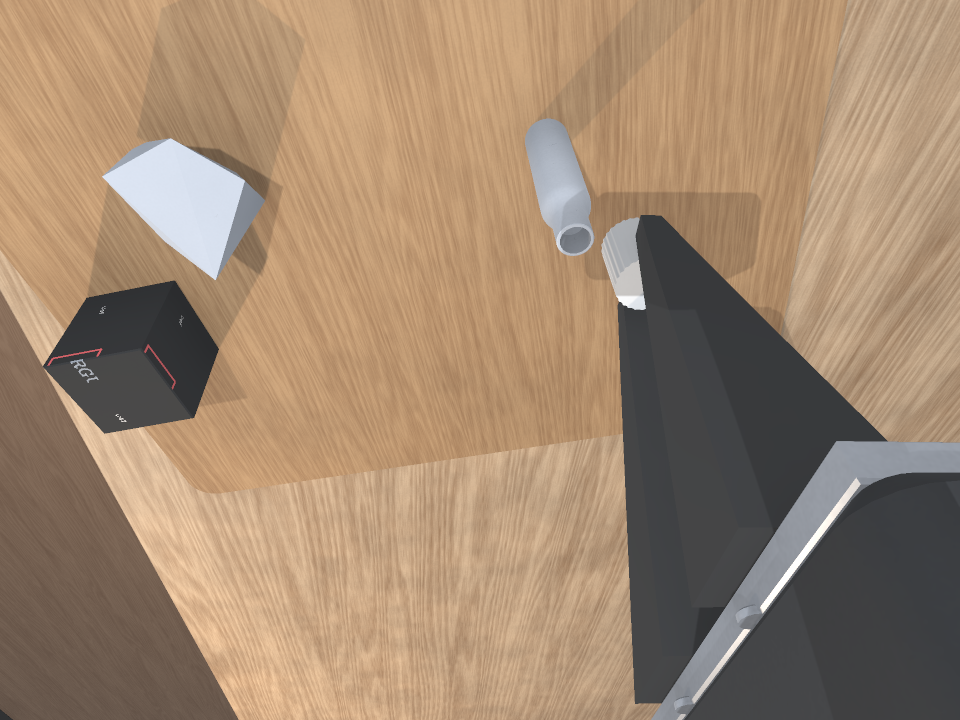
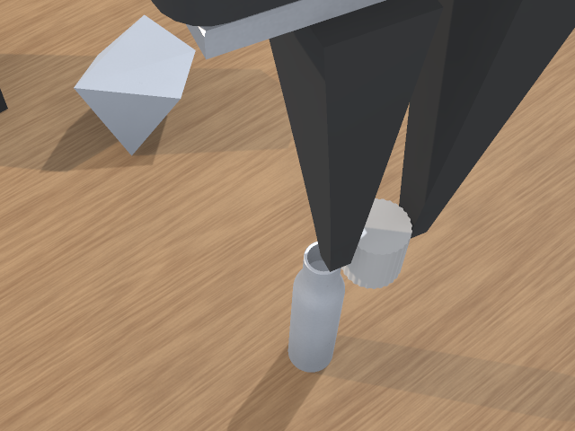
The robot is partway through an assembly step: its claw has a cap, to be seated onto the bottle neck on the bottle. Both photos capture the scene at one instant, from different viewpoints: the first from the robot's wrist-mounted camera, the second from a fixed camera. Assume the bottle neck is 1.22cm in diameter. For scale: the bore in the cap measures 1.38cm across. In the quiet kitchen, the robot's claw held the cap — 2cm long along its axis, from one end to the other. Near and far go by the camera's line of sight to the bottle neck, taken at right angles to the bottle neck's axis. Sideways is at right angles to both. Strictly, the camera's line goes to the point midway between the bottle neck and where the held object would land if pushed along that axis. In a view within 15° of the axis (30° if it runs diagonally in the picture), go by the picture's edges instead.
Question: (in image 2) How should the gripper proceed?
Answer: Shift the cap 14.4 mm left and 6.3 mm to the far side. Then guide it straight on.
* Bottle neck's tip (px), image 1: (575, 240)
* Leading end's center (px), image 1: (631, 244)
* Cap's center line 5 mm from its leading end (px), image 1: (635, 253)
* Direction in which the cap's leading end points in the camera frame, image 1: [-0.05, -0.68, 0.73]
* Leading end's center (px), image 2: (370, 261)
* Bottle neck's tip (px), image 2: (323, 257)
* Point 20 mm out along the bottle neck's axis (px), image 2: (327, 223)
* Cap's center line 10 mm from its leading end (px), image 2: (374, 244)
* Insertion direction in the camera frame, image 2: [-0.03, 0.53, 0.85]
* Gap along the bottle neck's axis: 13.8 mm
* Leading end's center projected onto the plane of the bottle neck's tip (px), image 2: (365, 283)
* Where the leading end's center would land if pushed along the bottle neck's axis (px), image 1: (622, 220)
